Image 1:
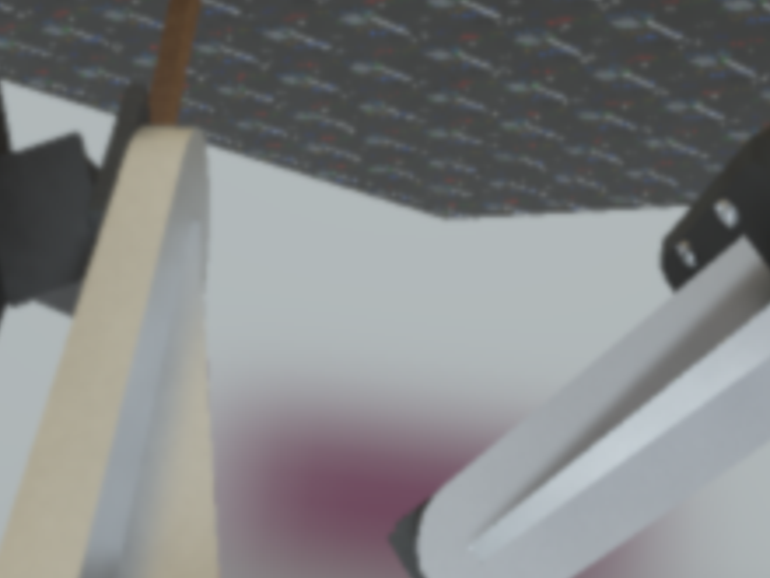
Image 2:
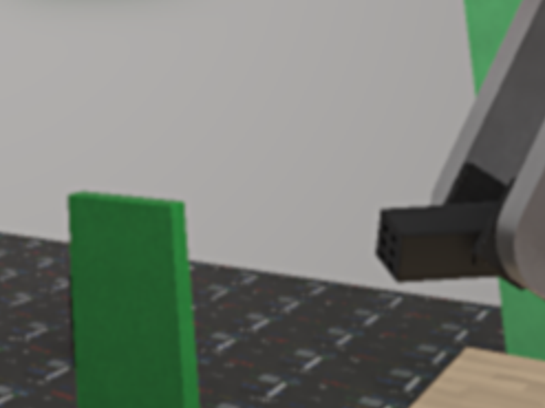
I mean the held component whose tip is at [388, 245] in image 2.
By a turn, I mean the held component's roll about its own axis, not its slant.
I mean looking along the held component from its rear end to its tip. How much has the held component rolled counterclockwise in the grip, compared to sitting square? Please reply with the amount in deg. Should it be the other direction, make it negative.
21
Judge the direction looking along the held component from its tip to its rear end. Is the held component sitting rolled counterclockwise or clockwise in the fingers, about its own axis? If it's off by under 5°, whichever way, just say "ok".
Clockwise
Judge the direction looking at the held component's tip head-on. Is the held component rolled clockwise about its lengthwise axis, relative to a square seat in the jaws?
Yes
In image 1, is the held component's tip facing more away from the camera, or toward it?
Away
